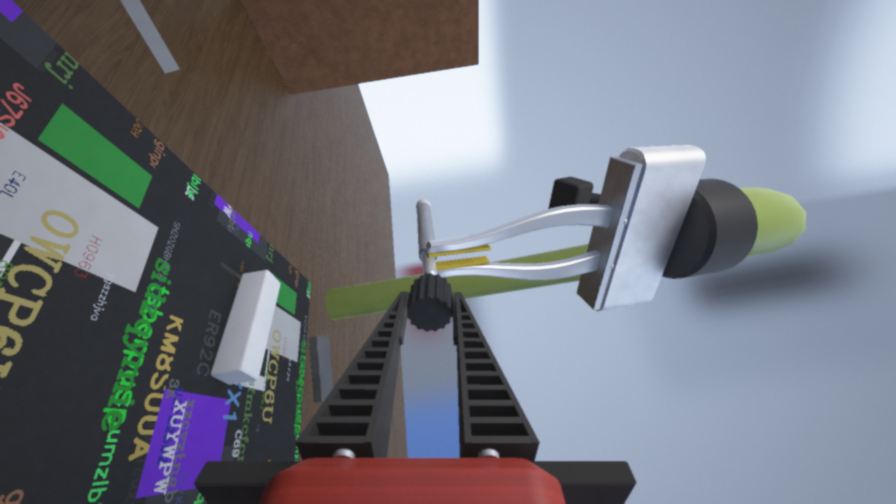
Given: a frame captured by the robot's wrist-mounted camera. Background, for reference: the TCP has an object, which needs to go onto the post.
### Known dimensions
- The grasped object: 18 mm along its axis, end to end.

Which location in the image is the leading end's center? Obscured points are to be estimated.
(431, 290)
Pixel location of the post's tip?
(430, 277)
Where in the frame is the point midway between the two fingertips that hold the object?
(430, 295)
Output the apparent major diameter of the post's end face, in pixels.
10
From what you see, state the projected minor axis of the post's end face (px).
9
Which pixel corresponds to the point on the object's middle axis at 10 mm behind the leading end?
(430, 303)
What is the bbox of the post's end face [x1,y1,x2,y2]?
[425, 273, 435, 281]
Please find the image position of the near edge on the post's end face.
(430, 273)
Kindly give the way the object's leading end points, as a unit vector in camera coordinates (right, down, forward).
[-0.01, -0.51, 0.86]
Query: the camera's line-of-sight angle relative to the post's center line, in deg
33
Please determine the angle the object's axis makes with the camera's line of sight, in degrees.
37
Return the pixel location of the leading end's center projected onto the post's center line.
(432, 299)
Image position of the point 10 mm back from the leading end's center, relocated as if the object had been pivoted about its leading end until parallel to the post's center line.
(432, 302)
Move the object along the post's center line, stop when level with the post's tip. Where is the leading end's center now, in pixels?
(429, 268)
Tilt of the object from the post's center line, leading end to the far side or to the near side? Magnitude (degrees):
1° to the near side
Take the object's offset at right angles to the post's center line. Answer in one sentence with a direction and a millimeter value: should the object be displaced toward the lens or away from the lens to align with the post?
It should be displaced 6 mm away from the lens.
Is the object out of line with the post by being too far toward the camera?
Yes
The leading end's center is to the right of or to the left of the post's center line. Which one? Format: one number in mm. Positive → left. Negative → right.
0
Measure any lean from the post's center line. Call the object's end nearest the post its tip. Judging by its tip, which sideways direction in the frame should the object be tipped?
Left
